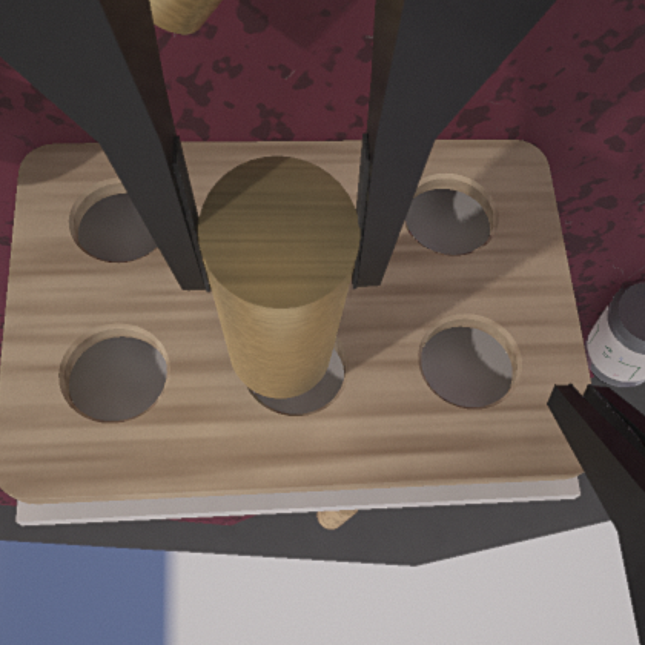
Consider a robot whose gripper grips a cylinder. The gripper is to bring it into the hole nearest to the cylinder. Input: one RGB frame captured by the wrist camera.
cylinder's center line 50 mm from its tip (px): (279, 249)
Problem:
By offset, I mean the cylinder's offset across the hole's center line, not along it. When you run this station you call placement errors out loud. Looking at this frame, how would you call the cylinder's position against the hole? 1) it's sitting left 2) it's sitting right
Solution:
1
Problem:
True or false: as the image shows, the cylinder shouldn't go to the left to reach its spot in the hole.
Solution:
True
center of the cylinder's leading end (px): (280, 348)
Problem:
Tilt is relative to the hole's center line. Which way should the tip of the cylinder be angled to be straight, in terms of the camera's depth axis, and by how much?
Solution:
Toward the camera, 10°
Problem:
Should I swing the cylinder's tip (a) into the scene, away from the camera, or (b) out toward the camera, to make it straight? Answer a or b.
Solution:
b
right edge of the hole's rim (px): (345, 366)
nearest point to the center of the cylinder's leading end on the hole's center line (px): (296, 348)
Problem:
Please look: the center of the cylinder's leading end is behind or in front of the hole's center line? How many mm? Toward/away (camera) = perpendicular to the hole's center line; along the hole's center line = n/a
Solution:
0.0 mm
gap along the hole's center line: 8.8 mm
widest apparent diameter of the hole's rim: 100 px
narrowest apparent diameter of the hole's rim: 90 px
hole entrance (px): (295, 366)
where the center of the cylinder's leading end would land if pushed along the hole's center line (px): (281, 366)
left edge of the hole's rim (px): (245, 366)
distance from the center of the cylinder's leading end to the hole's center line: 3.3 mm
